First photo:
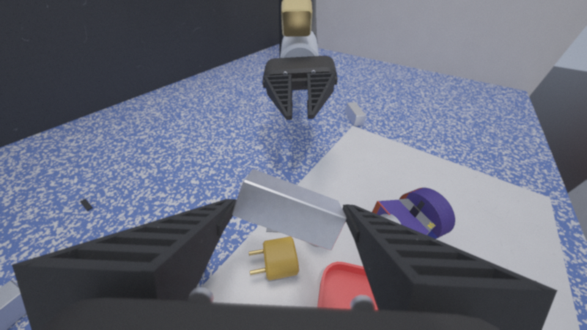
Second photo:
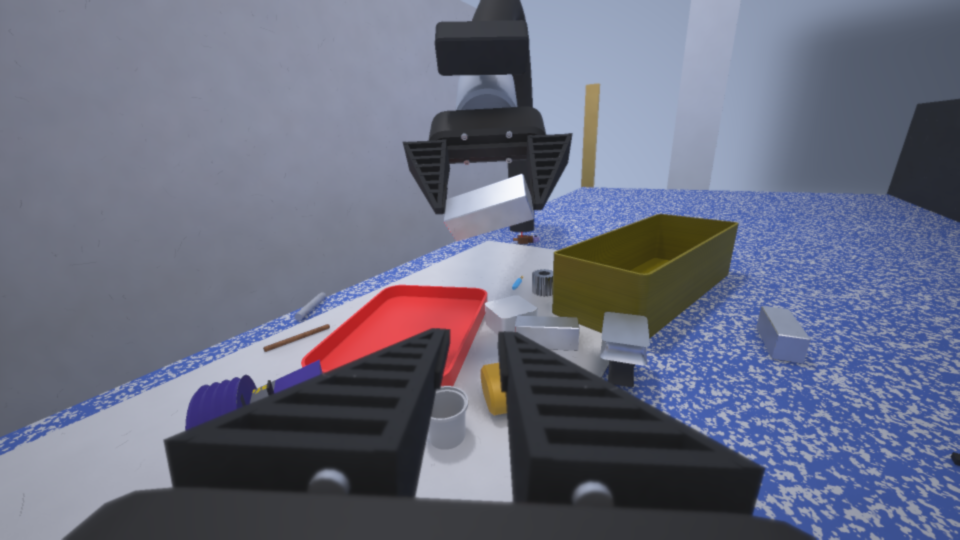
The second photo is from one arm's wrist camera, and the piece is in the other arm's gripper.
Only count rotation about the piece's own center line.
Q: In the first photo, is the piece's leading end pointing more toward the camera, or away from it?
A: Away
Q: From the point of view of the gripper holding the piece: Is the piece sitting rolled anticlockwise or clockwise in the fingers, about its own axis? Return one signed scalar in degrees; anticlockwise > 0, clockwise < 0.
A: -19
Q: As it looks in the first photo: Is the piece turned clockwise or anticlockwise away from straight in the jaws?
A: Clockwise
